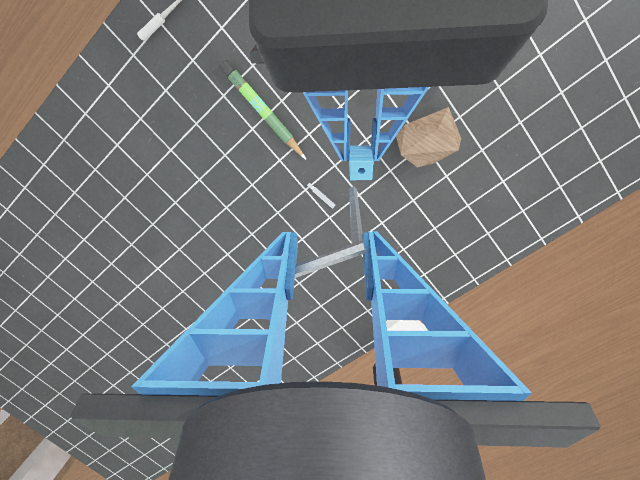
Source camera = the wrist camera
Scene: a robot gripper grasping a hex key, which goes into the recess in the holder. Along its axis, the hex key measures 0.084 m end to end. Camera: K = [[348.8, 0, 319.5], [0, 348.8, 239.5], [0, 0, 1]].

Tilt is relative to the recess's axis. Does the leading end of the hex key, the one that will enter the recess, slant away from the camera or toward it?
away
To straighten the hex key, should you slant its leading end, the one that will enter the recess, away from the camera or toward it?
toward
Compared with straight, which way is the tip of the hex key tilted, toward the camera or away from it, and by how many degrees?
Away from the camera, 16°
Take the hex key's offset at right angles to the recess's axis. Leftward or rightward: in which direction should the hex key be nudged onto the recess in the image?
Rightward
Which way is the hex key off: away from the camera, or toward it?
toward
